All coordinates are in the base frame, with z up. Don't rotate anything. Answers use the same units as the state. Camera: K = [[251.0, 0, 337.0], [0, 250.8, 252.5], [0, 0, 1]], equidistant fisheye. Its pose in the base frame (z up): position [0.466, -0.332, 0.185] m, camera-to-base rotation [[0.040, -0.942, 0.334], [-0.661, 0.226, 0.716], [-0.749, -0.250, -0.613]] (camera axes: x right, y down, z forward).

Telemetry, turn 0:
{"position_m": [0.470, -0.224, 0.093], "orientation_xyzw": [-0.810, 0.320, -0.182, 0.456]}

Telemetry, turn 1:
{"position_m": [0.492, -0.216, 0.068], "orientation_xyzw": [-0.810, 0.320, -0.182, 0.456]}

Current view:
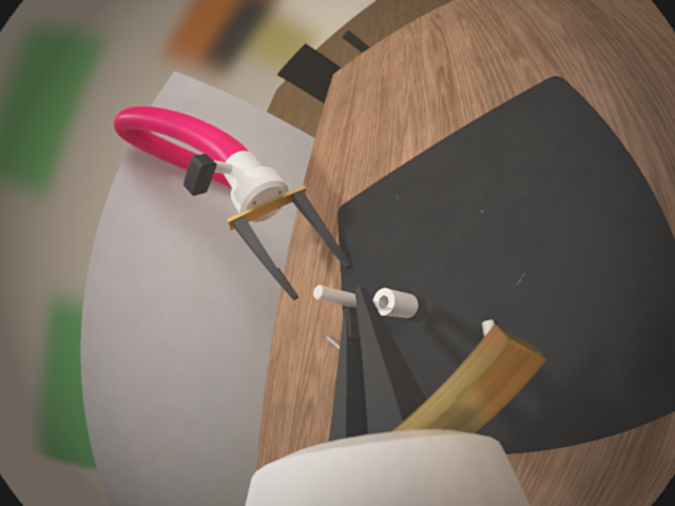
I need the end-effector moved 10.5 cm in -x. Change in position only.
[-0.105, 0.000, 0.000]
